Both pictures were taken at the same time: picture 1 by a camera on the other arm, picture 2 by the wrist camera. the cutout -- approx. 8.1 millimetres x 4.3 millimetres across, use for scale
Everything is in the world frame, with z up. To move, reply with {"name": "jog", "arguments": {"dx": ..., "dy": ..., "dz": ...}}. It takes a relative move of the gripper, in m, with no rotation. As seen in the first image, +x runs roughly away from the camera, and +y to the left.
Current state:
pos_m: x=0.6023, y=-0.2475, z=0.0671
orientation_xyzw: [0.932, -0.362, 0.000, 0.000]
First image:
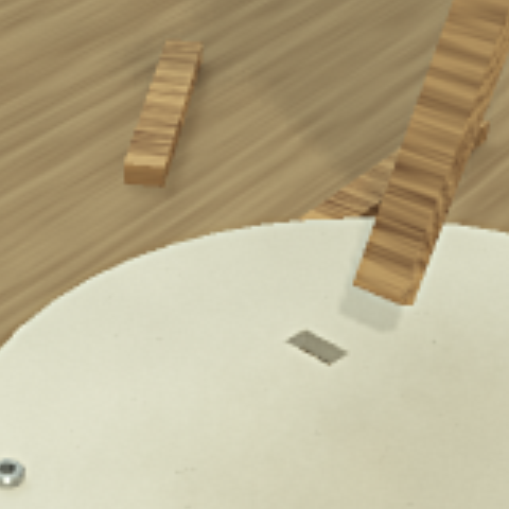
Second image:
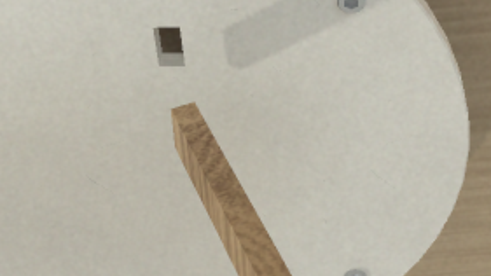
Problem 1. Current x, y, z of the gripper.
x=0.6023, y=-0.2475, z=0.0671
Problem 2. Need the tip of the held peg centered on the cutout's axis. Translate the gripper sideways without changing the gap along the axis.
{"name": "jog", "arguments": {"dx": 0.0024, "dy": 0.0075, "dz": 0.0000}}
